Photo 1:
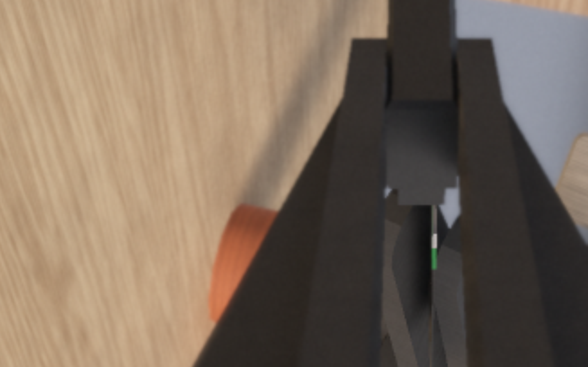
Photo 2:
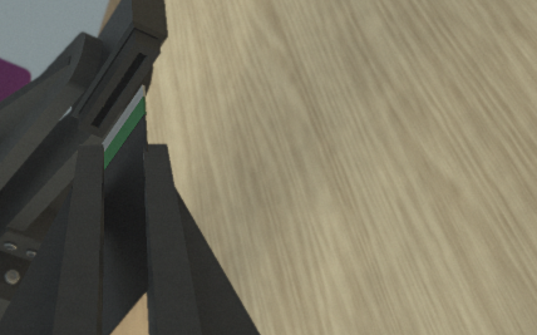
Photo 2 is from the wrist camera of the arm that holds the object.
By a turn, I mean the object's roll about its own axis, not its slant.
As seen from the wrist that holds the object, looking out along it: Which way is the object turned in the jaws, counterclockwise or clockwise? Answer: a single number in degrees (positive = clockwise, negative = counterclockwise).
29
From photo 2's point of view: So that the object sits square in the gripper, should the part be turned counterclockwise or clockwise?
counterclockwise
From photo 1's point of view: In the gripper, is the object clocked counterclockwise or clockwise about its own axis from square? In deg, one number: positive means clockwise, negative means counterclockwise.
-29
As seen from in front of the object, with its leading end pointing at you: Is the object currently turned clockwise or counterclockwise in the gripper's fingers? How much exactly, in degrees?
29° counterclockwise
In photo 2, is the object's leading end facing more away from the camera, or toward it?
away
